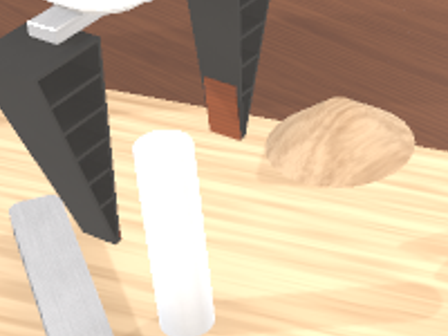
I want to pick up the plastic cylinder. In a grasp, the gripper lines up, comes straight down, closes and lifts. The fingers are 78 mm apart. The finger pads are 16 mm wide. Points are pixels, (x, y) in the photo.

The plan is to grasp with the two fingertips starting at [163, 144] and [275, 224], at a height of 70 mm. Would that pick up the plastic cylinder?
No.
